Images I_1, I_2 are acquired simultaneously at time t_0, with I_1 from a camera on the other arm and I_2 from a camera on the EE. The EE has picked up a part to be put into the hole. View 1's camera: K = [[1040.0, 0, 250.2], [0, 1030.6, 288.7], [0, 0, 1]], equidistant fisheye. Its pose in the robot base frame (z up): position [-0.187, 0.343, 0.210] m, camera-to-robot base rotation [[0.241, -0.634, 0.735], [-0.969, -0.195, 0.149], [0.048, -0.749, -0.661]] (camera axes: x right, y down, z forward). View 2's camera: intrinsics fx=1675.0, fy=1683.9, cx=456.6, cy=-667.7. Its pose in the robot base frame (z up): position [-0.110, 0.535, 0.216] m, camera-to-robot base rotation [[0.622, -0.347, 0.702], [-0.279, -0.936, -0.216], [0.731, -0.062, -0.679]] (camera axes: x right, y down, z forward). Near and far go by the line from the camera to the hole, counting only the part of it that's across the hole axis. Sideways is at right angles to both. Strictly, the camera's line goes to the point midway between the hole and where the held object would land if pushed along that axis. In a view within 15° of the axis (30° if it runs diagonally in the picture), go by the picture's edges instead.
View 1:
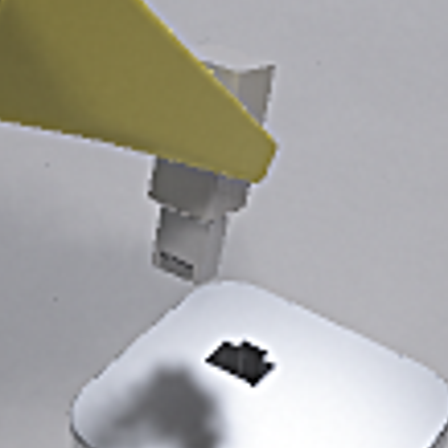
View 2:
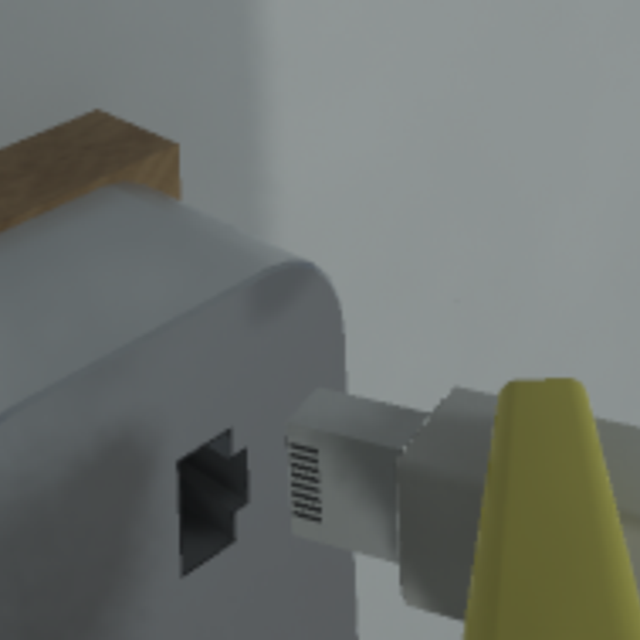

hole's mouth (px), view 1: x=240, y=363
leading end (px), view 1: x=183, y=271
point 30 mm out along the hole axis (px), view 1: x=246, y=253
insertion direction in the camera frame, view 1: [-0.05, 0.75, 0.66]
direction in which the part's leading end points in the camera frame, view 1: [-0.20, 0.88, 0.44]
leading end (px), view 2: x=303, y=459
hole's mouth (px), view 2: x=206, y=501
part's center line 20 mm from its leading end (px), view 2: x=471, y=501
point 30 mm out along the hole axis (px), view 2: x=388, y=620
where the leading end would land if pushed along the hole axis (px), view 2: x=188, y=391
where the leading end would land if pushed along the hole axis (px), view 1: x=183, y=341

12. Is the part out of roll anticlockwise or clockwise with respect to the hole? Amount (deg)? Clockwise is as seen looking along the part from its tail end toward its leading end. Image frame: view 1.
0 degrees

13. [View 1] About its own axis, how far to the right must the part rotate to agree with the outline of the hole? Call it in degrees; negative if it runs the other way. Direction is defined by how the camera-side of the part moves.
0

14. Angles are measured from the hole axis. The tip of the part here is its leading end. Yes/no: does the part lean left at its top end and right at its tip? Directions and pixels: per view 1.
no

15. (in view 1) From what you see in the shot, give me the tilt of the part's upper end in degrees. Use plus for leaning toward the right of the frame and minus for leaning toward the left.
9°

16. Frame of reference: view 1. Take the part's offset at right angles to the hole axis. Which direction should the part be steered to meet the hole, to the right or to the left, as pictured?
It should be steered to the right.

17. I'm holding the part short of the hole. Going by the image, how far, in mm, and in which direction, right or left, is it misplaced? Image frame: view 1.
12 mm, left

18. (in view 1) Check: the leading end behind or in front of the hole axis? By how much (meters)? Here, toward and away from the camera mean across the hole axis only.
0.006 m behind

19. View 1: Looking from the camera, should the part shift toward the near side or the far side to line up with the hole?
Near side

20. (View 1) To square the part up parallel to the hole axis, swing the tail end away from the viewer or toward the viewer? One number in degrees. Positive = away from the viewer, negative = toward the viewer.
-15
